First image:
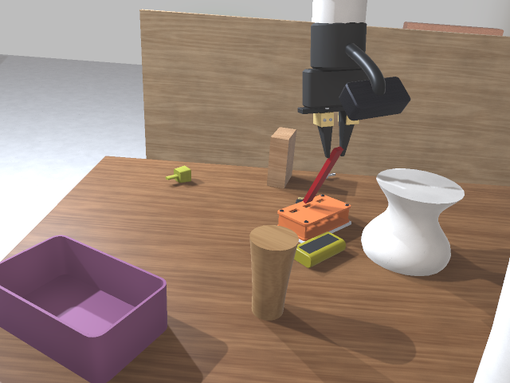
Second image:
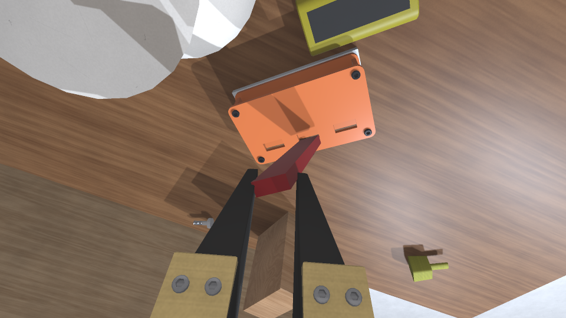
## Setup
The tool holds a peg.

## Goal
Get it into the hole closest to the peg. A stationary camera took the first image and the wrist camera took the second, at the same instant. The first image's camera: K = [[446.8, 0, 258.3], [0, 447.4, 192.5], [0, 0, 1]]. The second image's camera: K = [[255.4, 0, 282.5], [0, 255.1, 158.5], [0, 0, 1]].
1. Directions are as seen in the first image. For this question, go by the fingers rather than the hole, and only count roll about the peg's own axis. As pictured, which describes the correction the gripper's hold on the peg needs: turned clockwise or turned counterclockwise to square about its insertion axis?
It needs to be turned clockwise.
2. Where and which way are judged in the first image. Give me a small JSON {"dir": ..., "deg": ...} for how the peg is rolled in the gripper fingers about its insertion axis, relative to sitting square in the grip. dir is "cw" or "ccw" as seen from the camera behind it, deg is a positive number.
{"dir": "ccw", "deg": 24.2}
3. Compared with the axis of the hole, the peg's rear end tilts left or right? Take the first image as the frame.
right
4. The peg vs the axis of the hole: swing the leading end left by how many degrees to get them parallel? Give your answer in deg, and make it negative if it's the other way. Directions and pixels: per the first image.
-21.6
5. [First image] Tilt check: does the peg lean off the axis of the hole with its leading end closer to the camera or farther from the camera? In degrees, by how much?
17.6 degrees farther
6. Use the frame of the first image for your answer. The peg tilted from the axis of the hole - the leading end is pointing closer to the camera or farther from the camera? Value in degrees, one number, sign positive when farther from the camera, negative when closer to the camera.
17.6
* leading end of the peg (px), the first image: (307, 200)
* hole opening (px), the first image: (307, 205)
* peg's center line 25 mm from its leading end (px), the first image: (314, 188)
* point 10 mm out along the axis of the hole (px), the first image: (308, 199)
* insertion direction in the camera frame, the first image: [-0.02, 0.93, 0.38]
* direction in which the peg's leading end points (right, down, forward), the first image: [-0.34, 0.69, 0.63]
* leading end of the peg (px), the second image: (310, 141)
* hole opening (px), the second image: (308, 136)
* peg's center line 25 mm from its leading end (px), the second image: (304, 148)
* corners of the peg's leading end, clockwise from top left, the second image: (299, 140), (318, 134), (321, 143), (302, 148)
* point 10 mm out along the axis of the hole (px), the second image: (308, 143)
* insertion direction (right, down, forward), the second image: [0.07, -0.64, 0.77]
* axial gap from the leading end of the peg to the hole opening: 7 mm
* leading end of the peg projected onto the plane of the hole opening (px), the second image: (310, 136)
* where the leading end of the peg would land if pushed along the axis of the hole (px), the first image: (307, 205)
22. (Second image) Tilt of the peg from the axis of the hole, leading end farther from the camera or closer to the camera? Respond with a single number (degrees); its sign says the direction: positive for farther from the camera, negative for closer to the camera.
26.1
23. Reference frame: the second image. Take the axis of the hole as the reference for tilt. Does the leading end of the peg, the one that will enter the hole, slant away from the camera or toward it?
away
